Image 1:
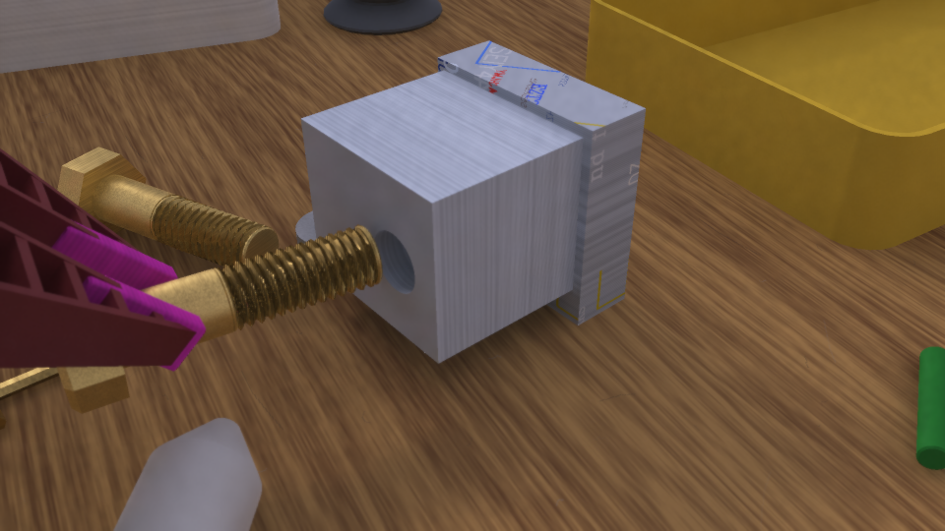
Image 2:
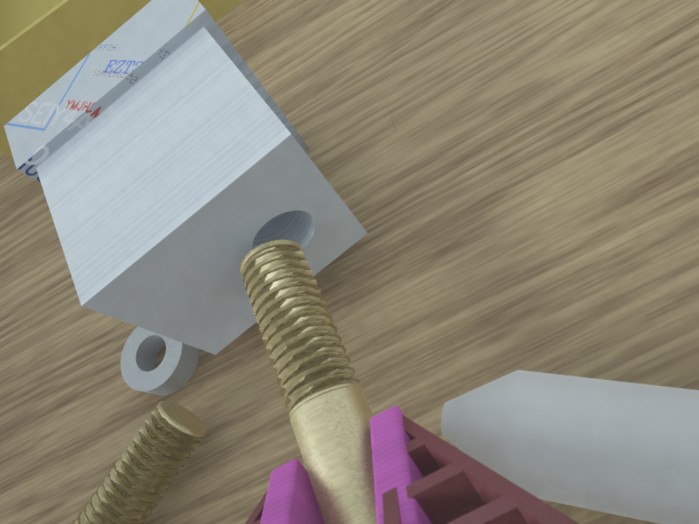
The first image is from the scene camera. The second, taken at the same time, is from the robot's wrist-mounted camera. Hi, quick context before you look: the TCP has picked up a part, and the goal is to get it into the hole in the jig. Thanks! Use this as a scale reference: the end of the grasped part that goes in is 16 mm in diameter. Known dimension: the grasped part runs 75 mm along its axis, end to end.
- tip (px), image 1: [369, 254]
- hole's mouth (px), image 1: [394, 262]
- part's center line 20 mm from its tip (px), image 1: [293, 278]
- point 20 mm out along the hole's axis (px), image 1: [325, 294]
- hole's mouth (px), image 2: [284, 237]
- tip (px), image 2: [271, 259]
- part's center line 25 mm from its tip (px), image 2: [306, 351]
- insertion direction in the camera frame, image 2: [-0.51, -0.69, 0.51]
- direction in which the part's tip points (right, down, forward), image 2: [-0.38, -0.78, 0.51]
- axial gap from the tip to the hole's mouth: 3.5 mm
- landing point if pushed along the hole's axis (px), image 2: [265, 249]
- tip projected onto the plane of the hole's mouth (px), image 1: [381, 249]
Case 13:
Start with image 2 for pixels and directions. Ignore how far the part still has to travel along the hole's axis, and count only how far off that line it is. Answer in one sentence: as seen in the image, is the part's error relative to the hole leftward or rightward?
Its error is leftward.
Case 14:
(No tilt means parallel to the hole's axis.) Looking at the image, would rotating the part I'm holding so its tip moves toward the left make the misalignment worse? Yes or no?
No
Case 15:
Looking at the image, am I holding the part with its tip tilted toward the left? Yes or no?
No
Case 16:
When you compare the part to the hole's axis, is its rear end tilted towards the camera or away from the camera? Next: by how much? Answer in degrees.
1° away
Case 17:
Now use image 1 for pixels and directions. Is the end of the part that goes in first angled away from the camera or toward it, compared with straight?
toward
